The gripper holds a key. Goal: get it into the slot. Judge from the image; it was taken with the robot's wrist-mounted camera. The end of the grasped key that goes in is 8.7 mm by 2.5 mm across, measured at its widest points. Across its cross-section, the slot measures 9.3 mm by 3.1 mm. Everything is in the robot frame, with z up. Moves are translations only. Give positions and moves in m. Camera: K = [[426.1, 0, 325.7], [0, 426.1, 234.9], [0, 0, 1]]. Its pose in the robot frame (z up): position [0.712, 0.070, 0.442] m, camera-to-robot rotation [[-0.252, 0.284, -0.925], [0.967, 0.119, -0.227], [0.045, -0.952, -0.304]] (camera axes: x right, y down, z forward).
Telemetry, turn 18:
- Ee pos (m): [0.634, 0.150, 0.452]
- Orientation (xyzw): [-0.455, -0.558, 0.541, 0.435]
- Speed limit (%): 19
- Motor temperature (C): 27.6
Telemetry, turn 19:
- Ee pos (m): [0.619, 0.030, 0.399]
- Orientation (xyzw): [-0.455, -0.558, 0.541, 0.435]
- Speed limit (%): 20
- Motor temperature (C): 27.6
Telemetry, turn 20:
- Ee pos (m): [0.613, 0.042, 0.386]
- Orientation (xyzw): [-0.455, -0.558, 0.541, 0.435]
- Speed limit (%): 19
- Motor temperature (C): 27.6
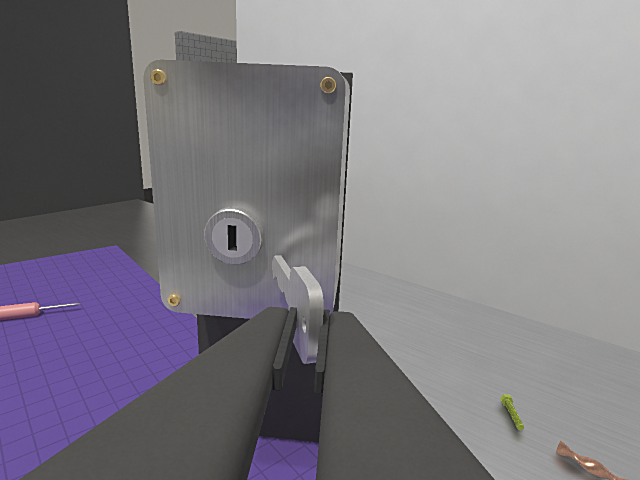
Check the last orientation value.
[-0.455, -0.558, 0.541, 0.435]
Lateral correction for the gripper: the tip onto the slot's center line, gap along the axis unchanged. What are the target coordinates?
[0.616, 0.027, 0.395]
